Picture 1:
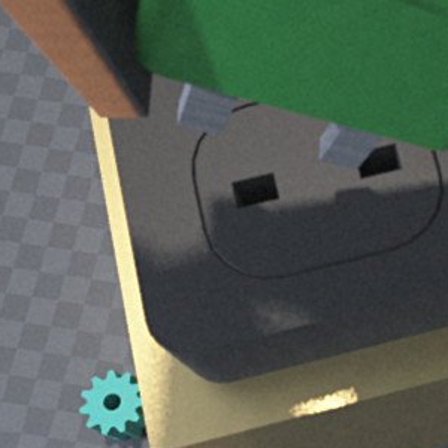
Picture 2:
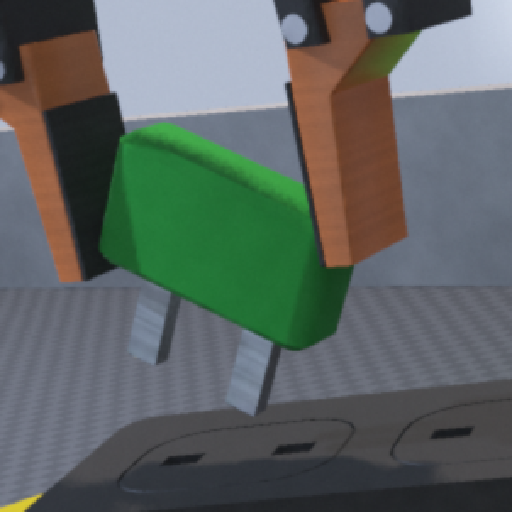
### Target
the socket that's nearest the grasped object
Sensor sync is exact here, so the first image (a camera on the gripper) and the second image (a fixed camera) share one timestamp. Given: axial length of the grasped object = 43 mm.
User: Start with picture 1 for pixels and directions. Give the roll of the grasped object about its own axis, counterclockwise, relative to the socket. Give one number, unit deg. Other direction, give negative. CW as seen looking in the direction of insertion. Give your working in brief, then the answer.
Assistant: Across its leading end, its midline runs from (177, 115) to (355, 159)
Matched to the socket, that would run from (179, 137) to (353, 139)
So it's rolled about 15° clockwise
So: -15
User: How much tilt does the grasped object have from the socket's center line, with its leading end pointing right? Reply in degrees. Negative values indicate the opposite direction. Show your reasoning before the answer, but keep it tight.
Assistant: Leading end at (271, 138)
30 mm back along its center line: (339, 21)
If it were straight, that would be at (219, 6)
The difference has a component of 108.7 px right
At about 8.23 px/mm, that's 108.7 / 8.23 = 13.2 mm
Its top leans asin(13.2 / 30) = 26° that way, so its leading end points left
So: -26
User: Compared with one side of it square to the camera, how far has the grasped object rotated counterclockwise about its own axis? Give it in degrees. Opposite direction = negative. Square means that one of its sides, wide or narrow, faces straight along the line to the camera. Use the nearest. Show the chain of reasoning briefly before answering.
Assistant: Across its leading end, its midline runs from (177, 115) to (355, 159)
Square to the camera, that would run from (188, 85) to (348, 188)
So it's rolled about 23° counterclockwise
So: 23
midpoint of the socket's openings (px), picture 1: (317, 175)
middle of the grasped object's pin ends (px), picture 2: (195, 383)
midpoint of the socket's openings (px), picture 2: (238, 454)
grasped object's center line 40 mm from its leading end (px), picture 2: (241, 186)
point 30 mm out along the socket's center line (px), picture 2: (204, 299)
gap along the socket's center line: 14.6 mm
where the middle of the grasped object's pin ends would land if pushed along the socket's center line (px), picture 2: (212, 456)
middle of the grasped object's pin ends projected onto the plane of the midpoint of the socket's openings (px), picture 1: (288, 182)
